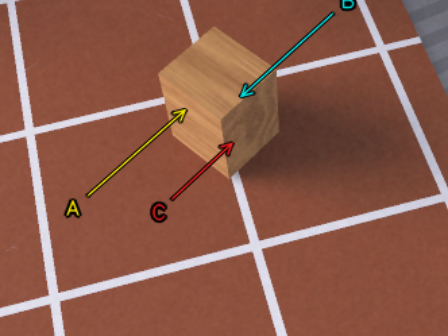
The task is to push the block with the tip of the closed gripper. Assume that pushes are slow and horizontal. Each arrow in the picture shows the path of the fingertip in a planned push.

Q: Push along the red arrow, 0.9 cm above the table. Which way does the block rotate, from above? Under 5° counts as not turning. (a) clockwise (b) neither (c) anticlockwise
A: c
